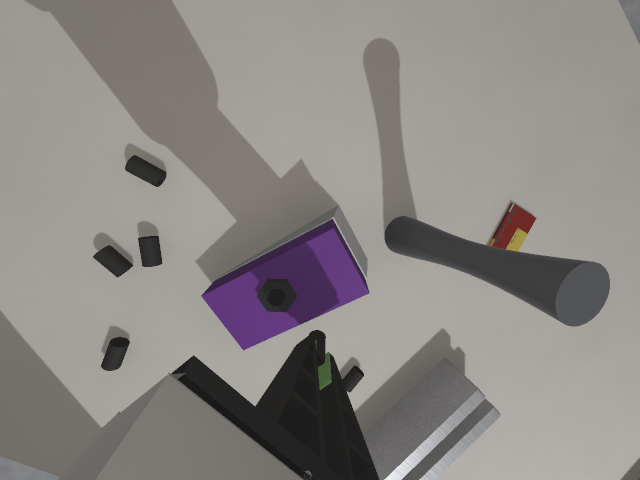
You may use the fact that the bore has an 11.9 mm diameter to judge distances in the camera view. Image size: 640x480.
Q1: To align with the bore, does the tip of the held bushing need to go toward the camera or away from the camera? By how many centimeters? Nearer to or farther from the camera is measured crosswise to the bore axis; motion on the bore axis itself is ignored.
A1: 2.2 cm toward
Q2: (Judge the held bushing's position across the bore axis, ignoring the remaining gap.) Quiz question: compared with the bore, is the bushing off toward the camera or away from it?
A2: Away from it
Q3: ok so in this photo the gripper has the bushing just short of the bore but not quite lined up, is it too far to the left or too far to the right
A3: too far to the right
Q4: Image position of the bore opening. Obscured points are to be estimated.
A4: (276, 297)
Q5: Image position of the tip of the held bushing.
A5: (317, 336)
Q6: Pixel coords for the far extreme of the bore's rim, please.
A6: (274, 306)
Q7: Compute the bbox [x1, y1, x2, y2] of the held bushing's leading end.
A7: [308, 330, 325, 343]
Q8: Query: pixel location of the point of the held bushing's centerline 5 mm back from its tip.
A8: (316, 343)
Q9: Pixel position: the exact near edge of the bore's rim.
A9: (277, 288)
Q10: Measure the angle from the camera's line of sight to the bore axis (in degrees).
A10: 33
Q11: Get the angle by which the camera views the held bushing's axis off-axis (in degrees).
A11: 44
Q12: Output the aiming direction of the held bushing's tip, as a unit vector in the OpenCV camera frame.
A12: [0.04, -0.40, 0.92]
